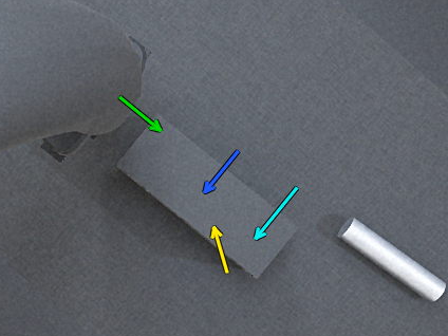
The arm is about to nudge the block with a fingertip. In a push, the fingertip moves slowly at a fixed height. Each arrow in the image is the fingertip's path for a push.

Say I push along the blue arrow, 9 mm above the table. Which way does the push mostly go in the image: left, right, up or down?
down

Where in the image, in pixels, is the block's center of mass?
(202, 195)

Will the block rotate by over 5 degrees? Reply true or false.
false
